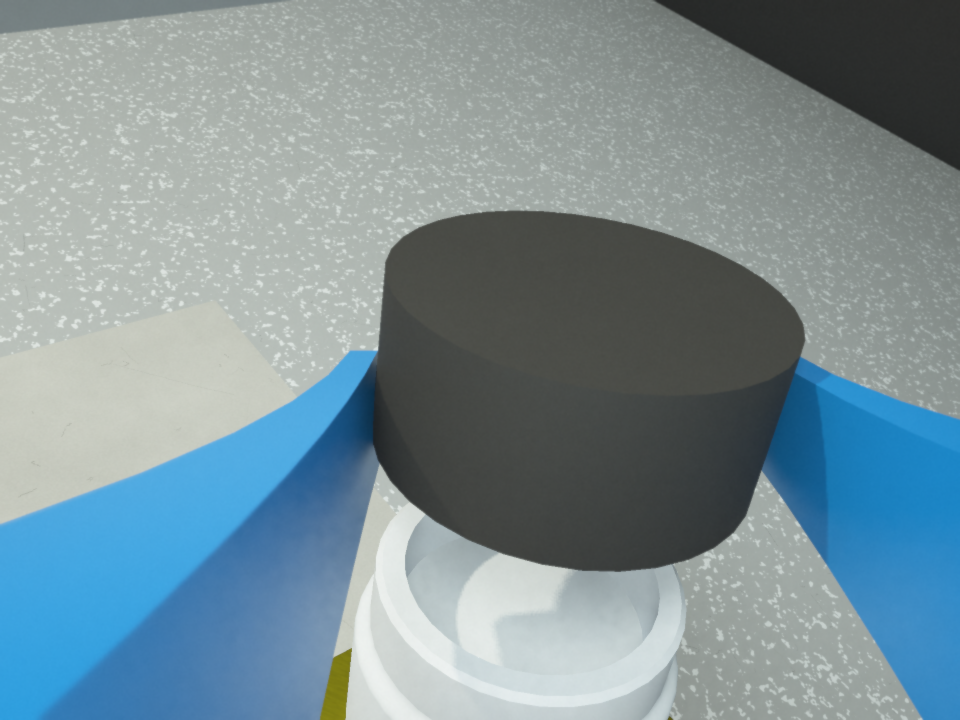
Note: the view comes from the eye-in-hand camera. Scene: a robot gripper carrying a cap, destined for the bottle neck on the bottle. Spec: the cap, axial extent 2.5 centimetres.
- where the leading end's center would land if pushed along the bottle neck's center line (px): [531, 568]
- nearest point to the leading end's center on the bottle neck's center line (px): [562, 442]
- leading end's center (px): [561, 441]
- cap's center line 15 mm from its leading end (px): [579, 352]
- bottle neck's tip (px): [532, 569]
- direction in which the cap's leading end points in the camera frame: [-0.13, 0.87, 0.48]
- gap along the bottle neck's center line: 25.7 mm
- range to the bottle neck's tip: 15.0 cm
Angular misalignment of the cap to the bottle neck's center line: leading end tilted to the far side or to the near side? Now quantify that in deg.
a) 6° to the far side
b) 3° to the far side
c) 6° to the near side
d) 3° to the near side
d
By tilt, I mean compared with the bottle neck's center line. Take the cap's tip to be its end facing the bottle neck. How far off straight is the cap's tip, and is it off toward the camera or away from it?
3°, toward the camera
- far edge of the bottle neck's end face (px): [553, 479]
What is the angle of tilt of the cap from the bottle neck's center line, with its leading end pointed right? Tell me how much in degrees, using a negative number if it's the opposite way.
1
